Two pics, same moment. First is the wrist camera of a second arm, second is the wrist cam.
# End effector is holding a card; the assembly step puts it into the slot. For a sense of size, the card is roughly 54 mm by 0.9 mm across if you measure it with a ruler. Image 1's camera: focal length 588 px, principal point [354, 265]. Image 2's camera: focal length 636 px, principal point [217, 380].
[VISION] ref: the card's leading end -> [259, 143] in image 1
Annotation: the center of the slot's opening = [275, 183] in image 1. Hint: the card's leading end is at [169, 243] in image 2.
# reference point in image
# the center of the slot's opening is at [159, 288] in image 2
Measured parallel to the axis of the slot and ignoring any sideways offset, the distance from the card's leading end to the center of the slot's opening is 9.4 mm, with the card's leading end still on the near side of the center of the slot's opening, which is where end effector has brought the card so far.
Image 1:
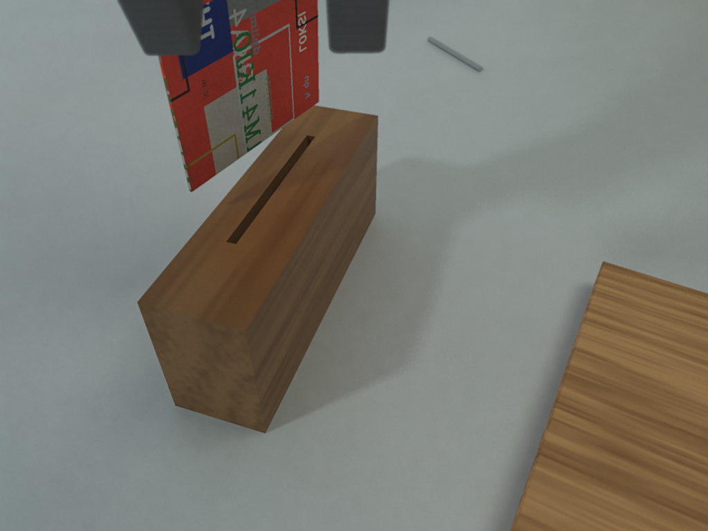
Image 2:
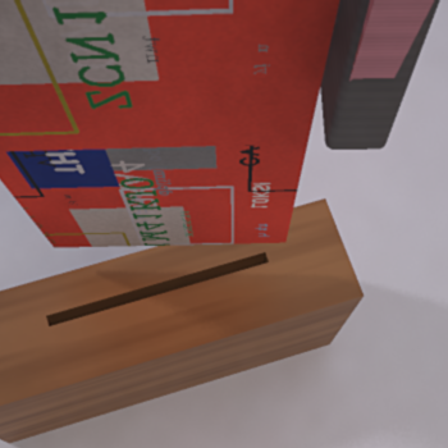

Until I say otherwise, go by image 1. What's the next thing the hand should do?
Tilt the card's tail end 6 deg farther from the camera, pivoting on its tip. Turn it 17 deg counterclockwise, as seen from its tail end. Move the card 3.1 mm right and 7.3 mm closer to the camera. Then guide it straight in.
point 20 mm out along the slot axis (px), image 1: [268, 121]
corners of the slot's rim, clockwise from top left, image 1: [307, 135], [315, 136], [236, 244], [226, 241]
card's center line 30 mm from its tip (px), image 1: [249, 44]
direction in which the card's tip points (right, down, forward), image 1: [-0.03, 0.66, 0.75]
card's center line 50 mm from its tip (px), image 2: [137, 127]
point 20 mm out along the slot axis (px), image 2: [153, 253]
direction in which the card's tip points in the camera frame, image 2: [0.03, 0.15, 0.99]
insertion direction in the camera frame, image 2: [-0.03, 0.23, 0.97]
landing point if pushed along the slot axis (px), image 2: [171, 260]
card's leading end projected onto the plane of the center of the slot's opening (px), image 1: [263, 170]
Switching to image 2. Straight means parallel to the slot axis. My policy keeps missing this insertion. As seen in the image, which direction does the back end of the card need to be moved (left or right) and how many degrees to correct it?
Right, 4 degrees
